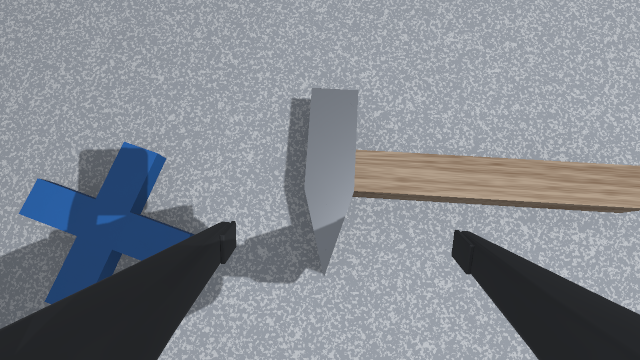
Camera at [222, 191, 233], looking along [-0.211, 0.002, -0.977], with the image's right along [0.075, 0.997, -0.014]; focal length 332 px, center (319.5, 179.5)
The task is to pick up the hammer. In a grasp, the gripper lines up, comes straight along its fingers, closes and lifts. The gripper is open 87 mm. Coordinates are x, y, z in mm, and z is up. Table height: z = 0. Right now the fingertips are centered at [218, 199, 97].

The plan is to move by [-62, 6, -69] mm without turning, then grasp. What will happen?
It's held firmly, and lifts cleanly.

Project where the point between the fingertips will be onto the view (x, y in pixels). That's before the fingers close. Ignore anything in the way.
[337, 144]

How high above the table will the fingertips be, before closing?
28 mm
